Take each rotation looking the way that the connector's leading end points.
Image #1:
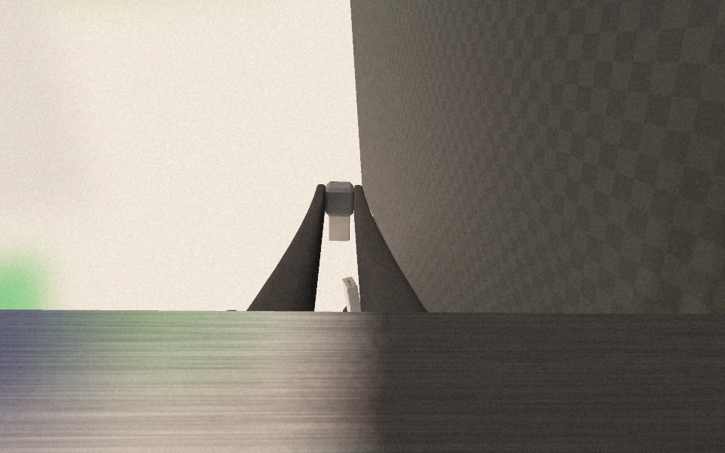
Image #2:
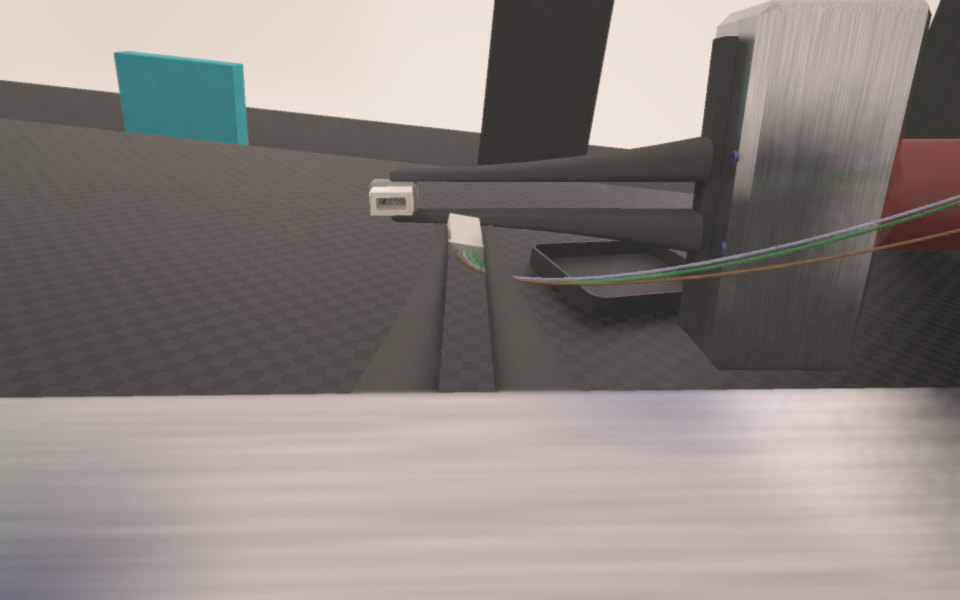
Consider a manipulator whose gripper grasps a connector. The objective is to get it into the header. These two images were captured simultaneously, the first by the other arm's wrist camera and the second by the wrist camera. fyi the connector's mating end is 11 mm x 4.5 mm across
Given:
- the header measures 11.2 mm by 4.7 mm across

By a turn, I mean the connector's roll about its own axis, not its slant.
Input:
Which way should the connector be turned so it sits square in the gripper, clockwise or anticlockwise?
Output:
anticlockwise
